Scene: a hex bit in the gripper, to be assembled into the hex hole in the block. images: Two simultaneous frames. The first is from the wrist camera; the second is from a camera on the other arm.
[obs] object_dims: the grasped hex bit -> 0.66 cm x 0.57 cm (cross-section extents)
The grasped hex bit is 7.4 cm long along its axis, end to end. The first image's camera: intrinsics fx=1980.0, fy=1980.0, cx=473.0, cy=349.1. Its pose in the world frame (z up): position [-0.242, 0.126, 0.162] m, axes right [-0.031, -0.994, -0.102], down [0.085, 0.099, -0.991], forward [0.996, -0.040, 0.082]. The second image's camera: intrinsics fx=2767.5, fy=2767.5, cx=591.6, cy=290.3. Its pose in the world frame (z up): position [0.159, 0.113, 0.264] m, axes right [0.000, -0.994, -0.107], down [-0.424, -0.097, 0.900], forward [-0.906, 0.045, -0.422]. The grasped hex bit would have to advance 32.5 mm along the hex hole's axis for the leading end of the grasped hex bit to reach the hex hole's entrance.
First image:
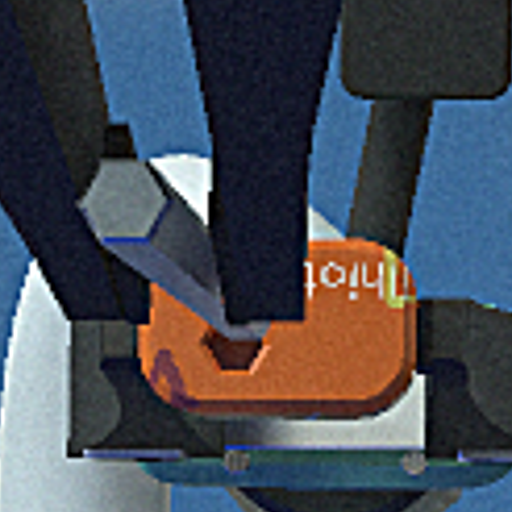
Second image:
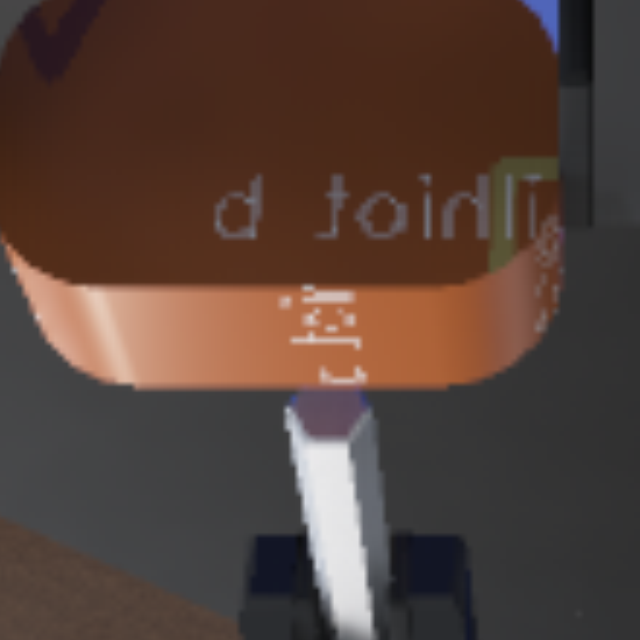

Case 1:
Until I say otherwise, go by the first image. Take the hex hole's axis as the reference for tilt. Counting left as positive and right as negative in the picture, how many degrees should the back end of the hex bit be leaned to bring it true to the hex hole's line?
-2°
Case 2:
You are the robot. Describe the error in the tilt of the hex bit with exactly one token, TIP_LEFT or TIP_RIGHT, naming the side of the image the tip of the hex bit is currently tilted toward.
TIP_RIGHT
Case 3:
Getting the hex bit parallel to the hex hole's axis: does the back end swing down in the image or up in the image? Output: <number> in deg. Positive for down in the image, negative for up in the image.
0
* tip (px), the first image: (246, 312)
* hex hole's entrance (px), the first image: (234, 344)
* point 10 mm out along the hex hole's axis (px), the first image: (227, 337)
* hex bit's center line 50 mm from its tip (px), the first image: (176, 248)
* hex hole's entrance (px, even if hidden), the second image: (222, 208)
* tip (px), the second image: (328, 408)
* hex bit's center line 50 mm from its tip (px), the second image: (359, 616)
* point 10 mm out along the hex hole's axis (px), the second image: (240, 273)
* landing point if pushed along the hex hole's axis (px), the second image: (285, 216)
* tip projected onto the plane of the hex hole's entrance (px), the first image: (268, 339)
